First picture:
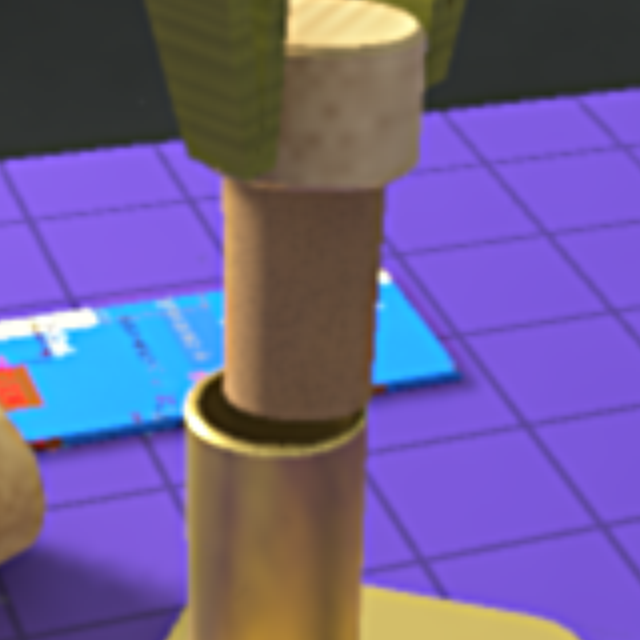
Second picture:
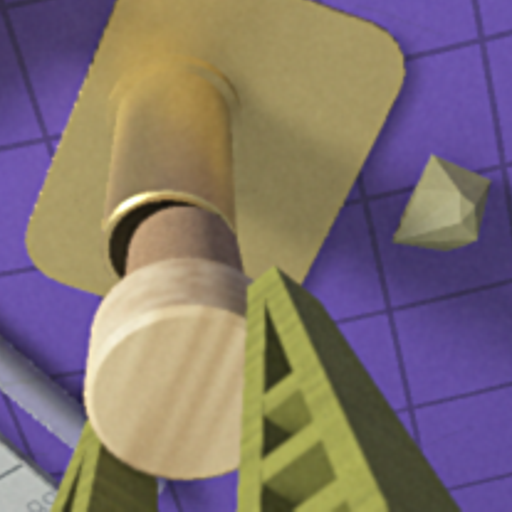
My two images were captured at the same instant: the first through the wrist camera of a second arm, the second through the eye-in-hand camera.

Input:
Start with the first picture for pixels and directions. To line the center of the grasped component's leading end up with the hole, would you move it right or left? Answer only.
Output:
left

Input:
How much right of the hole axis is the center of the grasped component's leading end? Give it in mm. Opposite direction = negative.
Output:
+2.5

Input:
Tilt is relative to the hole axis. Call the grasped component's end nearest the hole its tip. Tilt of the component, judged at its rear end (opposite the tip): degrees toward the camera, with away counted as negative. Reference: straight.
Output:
-10°
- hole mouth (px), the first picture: (277, 402)
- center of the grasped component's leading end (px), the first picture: (299, 391)
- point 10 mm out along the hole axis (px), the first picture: (278, 331)
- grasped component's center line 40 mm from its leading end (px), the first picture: (308, 65)
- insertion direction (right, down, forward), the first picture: [-0.09, 0.83, 0.56]
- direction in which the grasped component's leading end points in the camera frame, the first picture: [-0.08, 0.91, 0.41]
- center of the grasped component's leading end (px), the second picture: (184, 257)
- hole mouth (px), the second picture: (168, 250)
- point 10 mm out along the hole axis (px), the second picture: (167, 286)
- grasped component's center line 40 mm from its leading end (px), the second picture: (188, 379)
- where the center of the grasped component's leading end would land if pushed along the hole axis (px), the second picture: (184, 251)
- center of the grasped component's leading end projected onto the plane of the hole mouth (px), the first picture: (298, 403)
